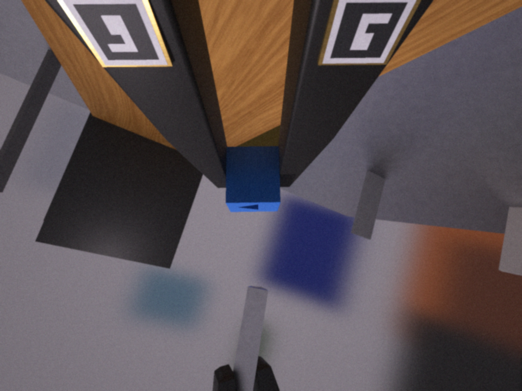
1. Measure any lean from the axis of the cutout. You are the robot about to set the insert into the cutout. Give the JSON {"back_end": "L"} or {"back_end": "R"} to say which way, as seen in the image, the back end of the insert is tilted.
{"back_end": "L"}

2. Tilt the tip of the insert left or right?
Left

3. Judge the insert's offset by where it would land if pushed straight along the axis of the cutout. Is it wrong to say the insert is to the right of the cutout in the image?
No
